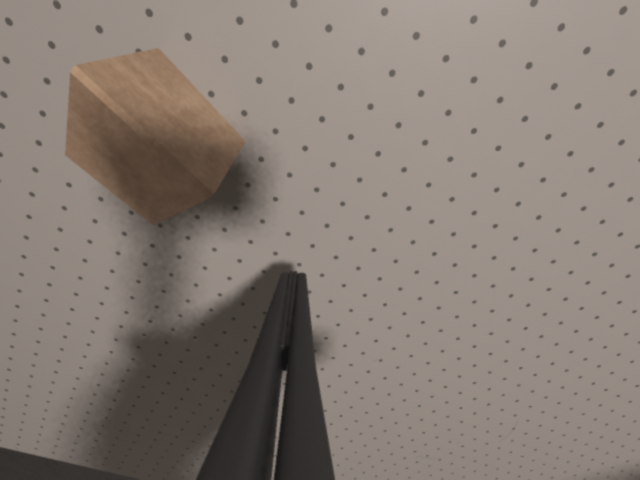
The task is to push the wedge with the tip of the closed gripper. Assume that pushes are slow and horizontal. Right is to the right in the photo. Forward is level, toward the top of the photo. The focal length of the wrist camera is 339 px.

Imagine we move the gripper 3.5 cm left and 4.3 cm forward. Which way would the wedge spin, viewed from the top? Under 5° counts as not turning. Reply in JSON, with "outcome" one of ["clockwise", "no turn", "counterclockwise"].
{"outcome": "no turn"}
